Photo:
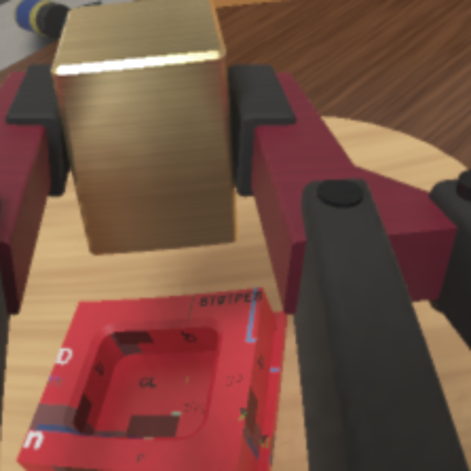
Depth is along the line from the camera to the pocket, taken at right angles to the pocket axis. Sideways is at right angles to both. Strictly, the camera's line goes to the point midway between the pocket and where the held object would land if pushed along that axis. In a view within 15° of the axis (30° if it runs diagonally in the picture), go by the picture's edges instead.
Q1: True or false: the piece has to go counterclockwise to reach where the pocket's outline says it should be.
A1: False.
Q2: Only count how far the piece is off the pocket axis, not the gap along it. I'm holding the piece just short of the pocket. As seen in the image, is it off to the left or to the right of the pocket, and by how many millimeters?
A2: To the right, 17.1 mm
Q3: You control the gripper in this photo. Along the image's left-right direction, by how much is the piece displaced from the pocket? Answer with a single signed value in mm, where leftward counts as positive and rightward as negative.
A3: -17.1 mm
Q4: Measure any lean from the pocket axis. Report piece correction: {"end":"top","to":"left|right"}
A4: {"end":"top","to":"left"}
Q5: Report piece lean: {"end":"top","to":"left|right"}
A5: {"end":"top","to":"right"}
